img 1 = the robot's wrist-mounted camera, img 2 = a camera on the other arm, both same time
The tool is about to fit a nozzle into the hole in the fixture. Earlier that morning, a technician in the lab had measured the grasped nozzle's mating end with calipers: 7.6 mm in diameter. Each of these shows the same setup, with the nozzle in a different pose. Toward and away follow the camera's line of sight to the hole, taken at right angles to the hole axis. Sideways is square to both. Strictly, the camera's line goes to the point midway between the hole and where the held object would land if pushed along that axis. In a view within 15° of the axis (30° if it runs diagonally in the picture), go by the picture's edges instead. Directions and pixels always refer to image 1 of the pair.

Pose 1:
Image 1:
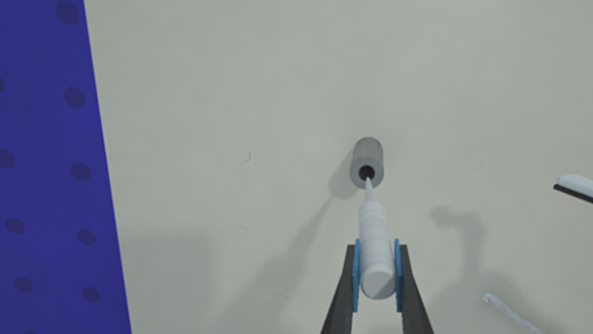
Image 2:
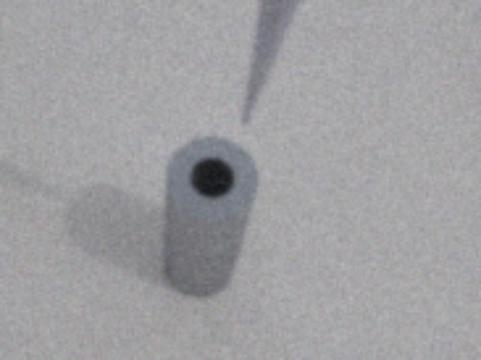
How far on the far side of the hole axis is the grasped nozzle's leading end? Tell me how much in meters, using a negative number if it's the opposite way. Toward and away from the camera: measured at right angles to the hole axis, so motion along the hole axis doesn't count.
-0.0044

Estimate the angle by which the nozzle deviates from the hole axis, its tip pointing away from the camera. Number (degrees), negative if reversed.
1
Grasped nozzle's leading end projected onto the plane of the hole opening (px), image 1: (368, 166)
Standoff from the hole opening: 0.0250 m

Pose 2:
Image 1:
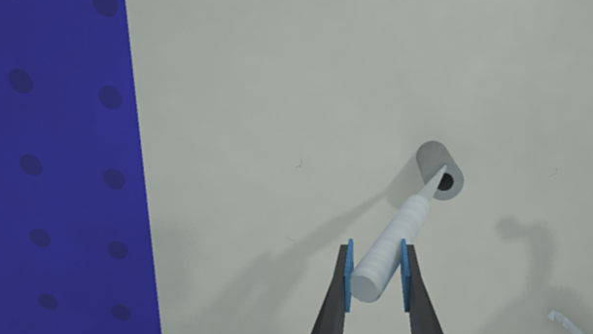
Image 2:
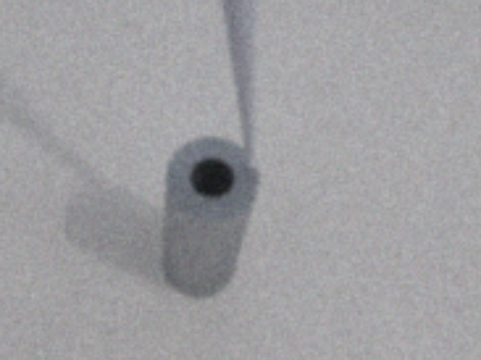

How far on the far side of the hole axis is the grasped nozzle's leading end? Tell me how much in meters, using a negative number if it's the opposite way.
-0.0076
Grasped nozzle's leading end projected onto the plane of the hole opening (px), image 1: (444, 165)
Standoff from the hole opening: 0.0015 m

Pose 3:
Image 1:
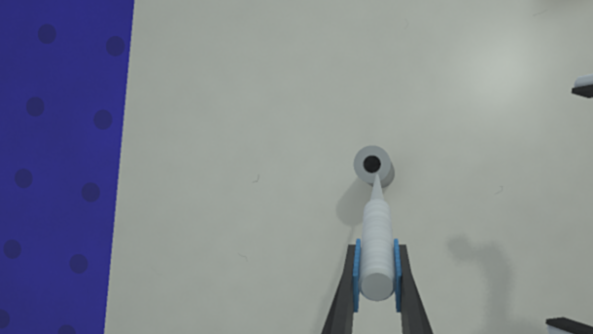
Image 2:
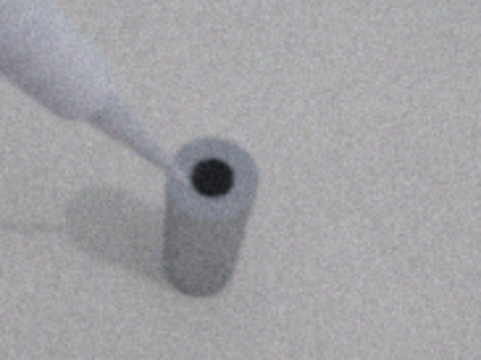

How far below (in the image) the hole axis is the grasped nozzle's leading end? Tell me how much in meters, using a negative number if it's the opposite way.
0.0068

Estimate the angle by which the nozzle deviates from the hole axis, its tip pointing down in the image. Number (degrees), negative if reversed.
-21
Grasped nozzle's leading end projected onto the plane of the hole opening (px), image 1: (378, 176)
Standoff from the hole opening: 0.0078 m
